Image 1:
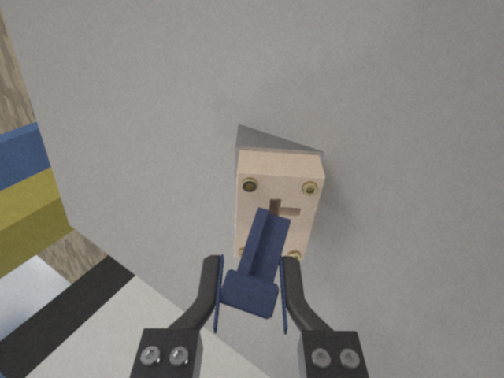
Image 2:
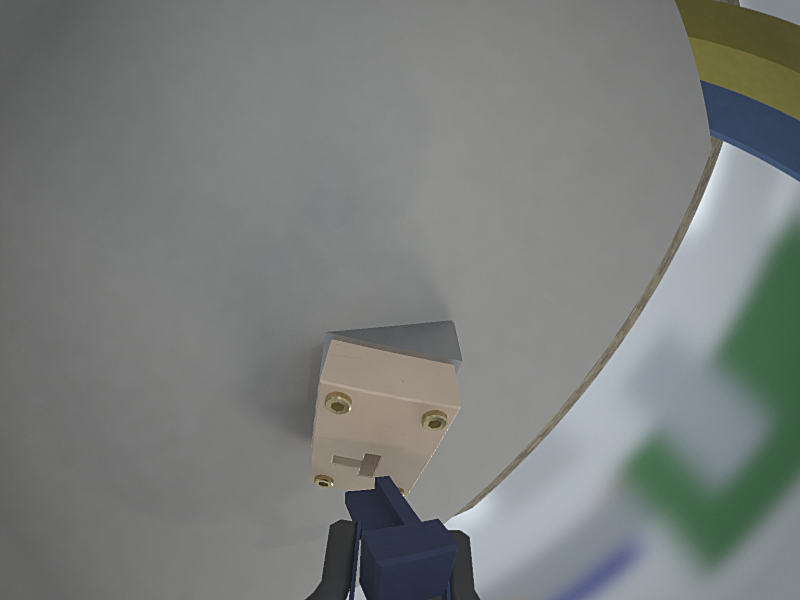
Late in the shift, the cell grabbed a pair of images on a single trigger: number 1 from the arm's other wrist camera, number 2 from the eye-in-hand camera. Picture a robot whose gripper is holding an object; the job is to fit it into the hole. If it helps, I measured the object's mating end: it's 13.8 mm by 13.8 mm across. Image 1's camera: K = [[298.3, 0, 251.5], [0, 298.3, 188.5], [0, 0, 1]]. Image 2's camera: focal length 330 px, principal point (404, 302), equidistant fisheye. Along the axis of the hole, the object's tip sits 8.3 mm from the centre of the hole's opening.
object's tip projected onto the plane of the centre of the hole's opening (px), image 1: (274, 203)
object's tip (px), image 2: (366, 495)
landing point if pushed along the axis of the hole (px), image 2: (368, 473)
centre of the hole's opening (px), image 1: (284, 212)
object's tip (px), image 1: (274, 216)
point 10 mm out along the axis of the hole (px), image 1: (286, 228)
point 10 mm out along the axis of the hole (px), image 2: (351, 491)
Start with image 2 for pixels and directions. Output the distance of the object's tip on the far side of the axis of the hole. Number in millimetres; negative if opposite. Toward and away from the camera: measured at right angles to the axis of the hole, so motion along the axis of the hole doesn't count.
5.3
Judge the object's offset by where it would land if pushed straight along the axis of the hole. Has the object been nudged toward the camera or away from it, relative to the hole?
Away from it
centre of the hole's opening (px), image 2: (354, 463)
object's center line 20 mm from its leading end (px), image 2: (388, 535)
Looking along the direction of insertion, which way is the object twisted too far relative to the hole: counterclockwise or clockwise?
counterclockwise
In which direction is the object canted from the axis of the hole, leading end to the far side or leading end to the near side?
far side
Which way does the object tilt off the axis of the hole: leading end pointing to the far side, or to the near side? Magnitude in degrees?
30° to the far side
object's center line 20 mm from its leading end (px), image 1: (260, 263)
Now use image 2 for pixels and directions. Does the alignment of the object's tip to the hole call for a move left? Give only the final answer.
yes
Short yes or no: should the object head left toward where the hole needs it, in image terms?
Yes
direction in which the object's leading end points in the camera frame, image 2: [-0.37, -0.05, 0.93]
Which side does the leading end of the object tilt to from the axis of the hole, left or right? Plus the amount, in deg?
18° left
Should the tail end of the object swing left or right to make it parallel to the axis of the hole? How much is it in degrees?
18° left
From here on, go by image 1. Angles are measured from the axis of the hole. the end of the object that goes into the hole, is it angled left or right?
right
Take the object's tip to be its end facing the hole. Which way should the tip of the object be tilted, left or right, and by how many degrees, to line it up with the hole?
Left, 20 degrees
